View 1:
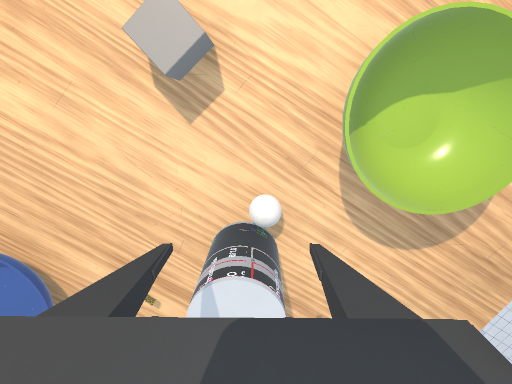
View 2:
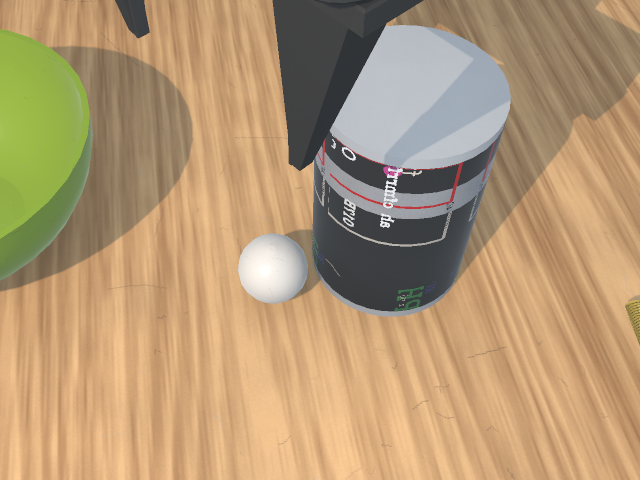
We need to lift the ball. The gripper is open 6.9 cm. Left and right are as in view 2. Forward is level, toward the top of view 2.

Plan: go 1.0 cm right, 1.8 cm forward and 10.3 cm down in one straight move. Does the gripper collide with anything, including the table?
No.
